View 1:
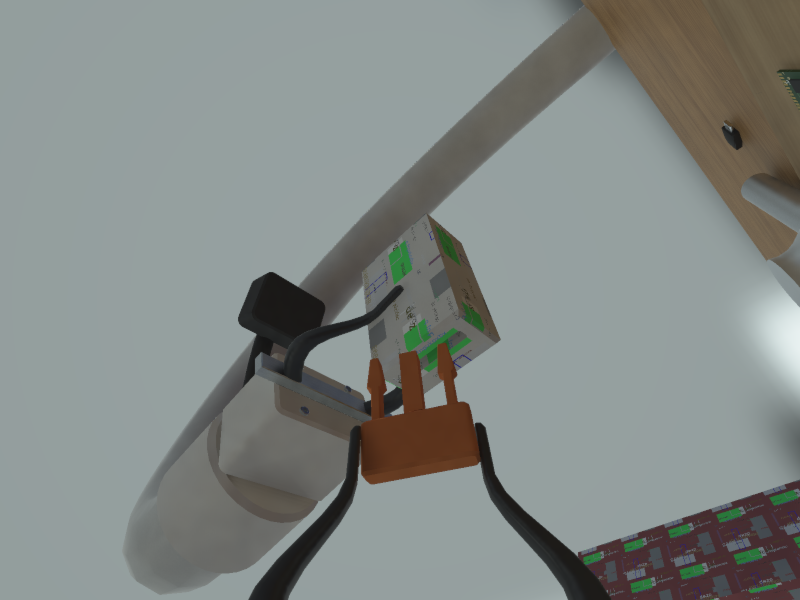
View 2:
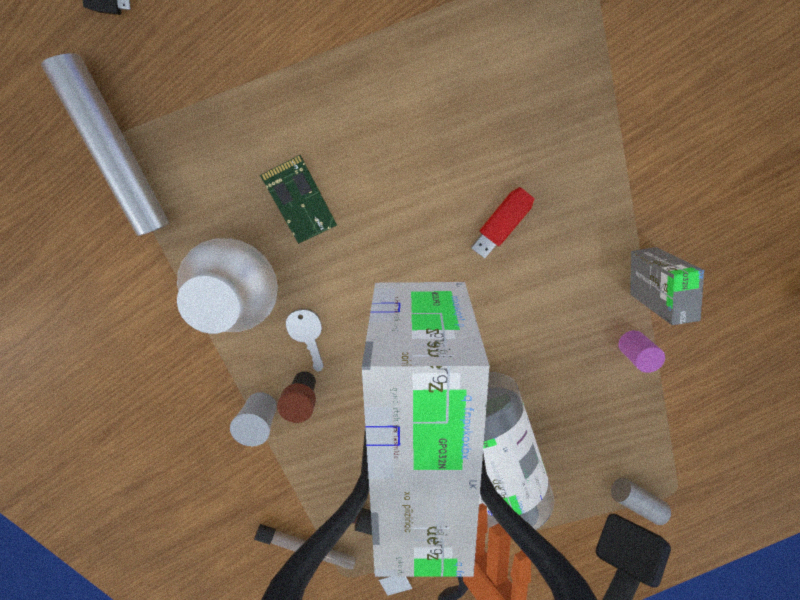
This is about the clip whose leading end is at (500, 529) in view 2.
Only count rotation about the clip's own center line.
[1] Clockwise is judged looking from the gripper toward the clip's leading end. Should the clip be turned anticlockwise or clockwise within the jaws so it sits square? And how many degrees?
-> 14° clockwise
